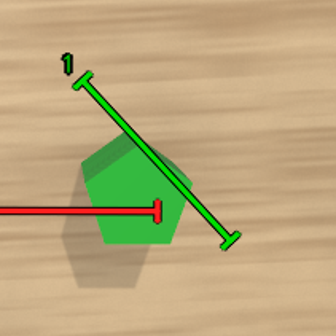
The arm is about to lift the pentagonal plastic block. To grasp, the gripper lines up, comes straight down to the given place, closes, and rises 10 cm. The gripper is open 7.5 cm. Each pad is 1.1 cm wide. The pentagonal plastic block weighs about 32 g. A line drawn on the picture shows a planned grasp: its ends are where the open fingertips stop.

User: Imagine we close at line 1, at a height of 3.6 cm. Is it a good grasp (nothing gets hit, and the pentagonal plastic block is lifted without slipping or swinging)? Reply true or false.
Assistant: true
